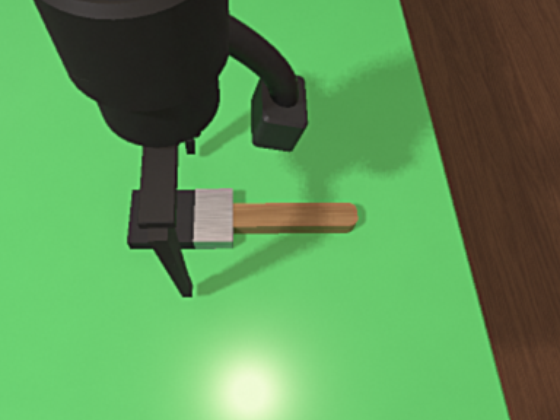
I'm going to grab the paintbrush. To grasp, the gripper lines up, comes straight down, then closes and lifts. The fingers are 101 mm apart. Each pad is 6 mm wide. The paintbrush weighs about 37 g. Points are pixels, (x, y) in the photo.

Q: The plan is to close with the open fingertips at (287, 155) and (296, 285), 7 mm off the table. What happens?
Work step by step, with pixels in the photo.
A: Way in: clear.
The fingers overlap it by 5 mm from their tips.
Width at the pads: 17 mm
Once gripped, the pads press on it head-on.
Weight: about 37 g
Center of mass: (226, 218), 46 mm horizontally from the middle of where it's gripped
The pads can hold that.
Answer: It's held firmly, and lifts cleanly.
